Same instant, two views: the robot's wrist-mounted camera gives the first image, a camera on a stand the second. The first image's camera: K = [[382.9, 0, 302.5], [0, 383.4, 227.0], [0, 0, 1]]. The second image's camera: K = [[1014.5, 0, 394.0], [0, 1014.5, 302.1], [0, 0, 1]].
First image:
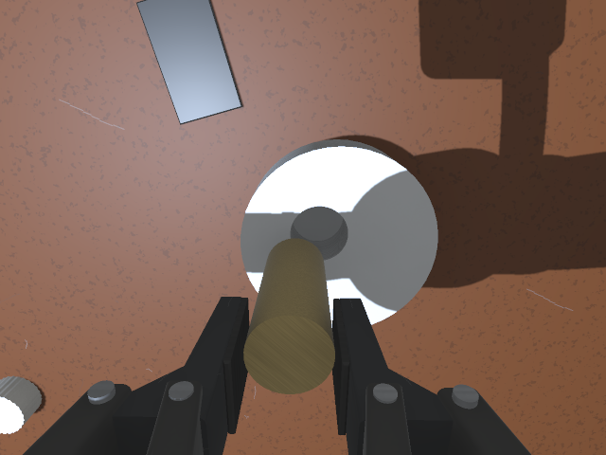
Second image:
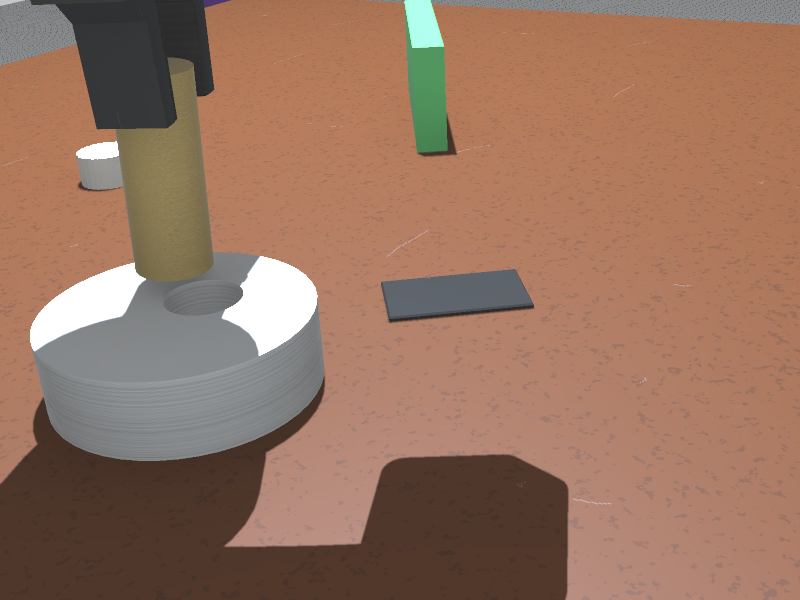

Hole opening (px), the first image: [319, 234]
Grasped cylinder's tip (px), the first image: [295, 265]
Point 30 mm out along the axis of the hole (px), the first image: [322, 263]
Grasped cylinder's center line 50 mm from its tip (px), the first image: [291, 329]
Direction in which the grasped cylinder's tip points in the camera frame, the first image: [0.01, -0.29, 0.96]
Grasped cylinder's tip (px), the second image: [174, 264]
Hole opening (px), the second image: [203, 297]
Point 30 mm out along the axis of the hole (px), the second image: [189, 206]
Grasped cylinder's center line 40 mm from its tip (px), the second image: [160, 143]
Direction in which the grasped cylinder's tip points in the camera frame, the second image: [0.01, 0.89, 0.45]
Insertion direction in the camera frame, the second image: [0.05, 0.89, 0.45]
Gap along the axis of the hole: 6.1 mm
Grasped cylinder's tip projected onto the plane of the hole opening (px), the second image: [177, 282]
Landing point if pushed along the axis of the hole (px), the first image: [295, 259]
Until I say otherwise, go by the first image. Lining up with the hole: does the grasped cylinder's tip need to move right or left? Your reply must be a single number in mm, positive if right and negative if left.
10.4
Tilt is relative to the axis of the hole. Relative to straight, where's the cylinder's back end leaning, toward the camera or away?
It's leaning toward the camera.
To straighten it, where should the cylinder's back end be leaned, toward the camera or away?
It should be leaned away from the camera.
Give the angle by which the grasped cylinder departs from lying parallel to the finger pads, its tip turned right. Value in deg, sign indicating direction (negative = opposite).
0
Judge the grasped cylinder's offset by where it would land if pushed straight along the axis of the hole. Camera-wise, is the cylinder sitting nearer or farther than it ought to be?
farther
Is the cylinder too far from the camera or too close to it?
Too far from the camera, by 11.9 mm.
